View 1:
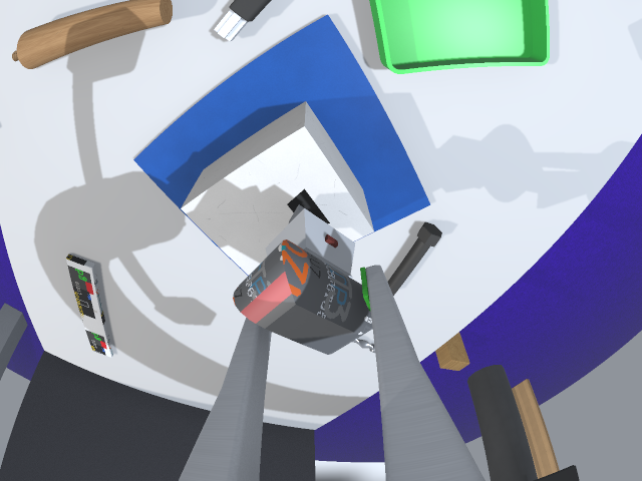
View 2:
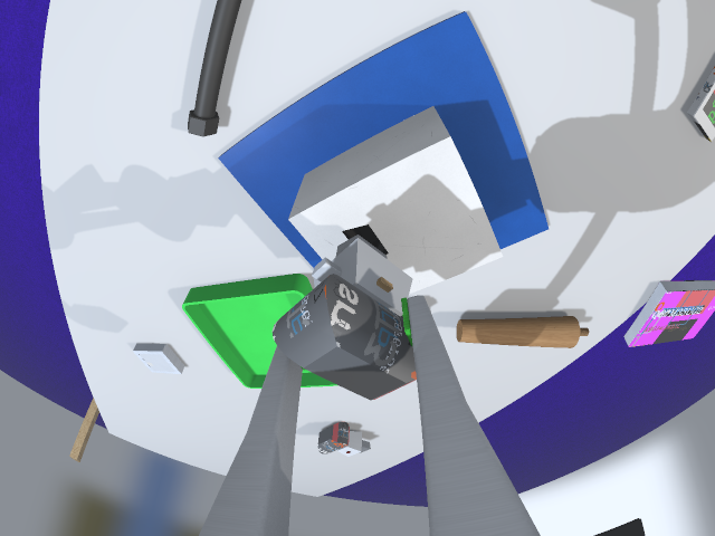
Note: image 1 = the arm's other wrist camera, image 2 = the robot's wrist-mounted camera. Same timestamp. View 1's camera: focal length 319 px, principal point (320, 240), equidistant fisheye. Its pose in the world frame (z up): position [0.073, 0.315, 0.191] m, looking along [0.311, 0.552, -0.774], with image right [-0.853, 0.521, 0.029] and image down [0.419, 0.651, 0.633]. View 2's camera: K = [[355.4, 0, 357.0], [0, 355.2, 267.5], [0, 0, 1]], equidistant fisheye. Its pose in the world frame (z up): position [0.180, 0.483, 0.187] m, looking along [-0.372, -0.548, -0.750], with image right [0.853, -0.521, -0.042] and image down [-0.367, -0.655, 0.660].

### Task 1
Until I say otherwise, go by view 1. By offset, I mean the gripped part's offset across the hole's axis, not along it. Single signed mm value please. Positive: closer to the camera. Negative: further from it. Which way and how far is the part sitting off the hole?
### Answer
-1.5

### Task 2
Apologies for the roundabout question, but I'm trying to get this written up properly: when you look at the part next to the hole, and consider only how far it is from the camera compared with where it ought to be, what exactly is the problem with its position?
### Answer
It's too far from the camera

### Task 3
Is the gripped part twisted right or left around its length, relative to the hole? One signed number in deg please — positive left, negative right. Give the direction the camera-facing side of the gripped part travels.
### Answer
17

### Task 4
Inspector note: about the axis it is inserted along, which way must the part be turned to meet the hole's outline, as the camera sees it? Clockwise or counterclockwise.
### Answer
clockwise

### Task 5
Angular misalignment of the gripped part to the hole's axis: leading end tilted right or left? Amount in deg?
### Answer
Left, 1 deg

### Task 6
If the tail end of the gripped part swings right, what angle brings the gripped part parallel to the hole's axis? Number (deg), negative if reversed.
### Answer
-1

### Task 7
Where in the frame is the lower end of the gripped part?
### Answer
(309, 222)

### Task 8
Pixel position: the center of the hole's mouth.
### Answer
(307, 212)

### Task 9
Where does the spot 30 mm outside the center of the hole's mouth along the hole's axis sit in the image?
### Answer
(307, 249)

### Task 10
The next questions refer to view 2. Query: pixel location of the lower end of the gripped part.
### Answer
(364, 251)

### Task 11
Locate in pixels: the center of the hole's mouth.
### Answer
(367, 244)

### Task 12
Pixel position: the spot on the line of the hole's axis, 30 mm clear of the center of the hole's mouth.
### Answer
(365, 288)

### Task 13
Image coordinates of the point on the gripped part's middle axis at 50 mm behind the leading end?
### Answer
(358, 337)

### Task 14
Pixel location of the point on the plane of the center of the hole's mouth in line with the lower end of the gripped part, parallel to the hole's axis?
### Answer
(365, 241)

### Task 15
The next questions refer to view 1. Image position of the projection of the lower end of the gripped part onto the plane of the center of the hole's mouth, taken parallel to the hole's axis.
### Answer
(309, 214)
